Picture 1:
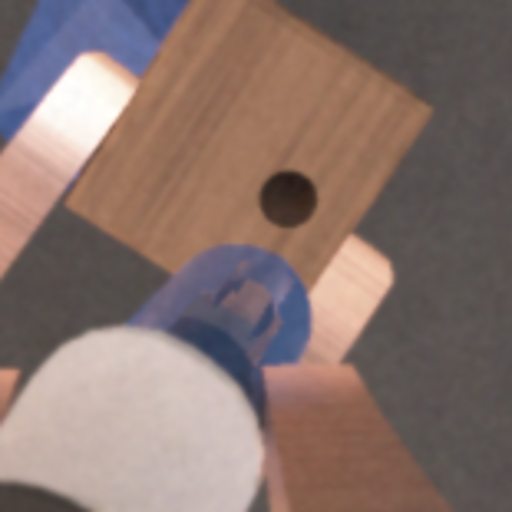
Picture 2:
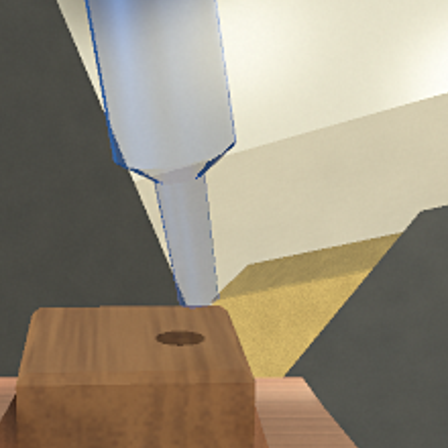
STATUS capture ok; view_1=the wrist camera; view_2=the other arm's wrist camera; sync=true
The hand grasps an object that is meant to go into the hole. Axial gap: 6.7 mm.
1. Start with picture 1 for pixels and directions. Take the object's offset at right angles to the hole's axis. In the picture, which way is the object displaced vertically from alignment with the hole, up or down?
Down

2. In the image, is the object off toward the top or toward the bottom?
Bottom

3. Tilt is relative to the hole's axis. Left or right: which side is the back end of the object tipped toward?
Left

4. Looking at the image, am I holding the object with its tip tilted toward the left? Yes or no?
No

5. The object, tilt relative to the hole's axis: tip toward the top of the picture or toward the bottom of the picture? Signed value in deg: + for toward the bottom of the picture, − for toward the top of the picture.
0
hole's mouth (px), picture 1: (288, 199)
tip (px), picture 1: (269, 274)
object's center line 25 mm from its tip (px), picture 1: (224, 335)
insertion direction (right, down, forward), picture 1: [0.01, -0.19, 0.98]
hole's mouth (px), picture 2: (180, 338)
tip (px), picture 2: (199, 299)
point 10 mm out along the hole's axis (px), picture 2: (180, 259)
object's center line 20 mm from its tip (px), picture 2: (172, 133)
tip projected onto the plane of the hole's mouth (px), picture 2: (198, 354)
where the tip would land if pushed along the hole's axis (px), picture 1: (266, 261)
